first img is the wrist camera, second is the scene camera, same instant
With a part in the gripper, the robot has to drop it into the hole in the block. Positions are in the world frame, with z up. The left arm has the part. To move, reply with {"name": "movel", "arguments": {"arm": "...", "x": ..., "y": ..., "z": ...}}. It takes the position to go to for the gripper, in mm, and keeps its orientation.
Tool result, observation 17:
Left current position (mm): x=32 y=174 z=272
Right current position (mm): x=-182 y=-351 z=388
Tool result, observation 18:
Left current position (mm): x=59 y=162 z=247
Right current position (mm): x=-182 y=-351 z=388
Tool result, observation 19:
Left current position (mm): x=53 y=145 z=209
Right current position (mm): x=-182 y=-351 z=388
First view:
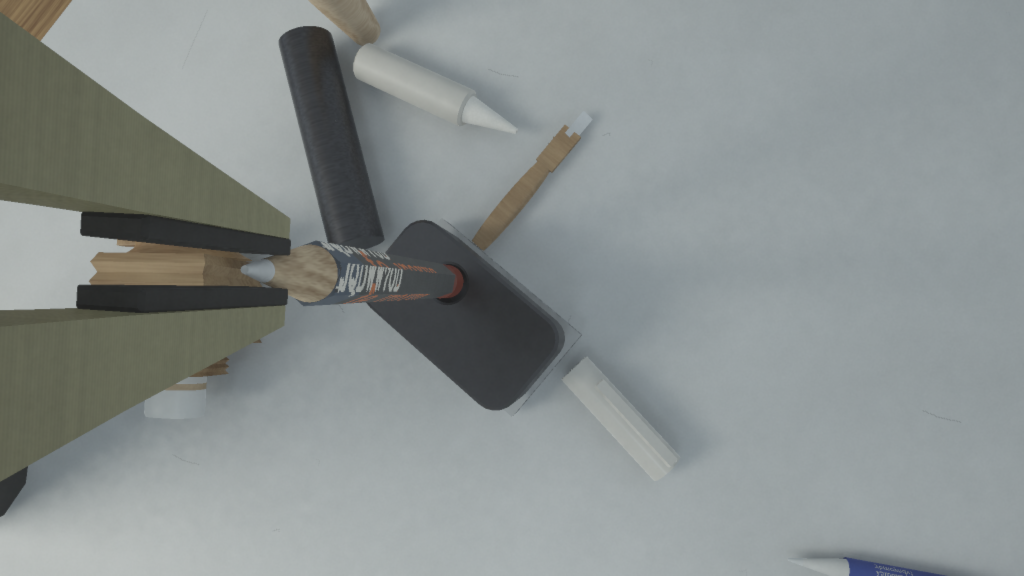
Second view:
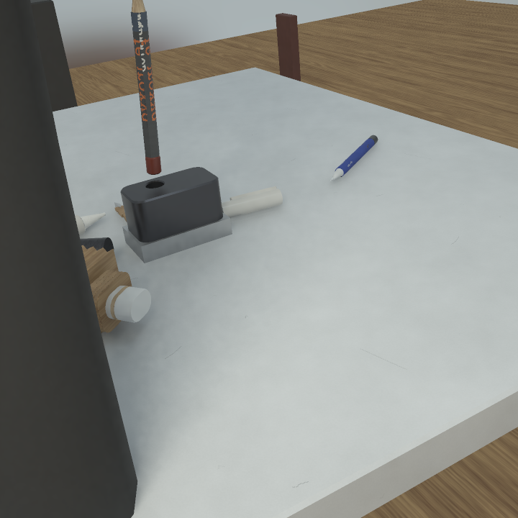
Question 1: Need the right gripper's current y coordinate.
-351 mm
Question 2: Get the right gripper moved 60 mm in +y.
{"name": "movel", "arguments": {"arm": "right", "x": -182, "y": -291, "z": 388}}
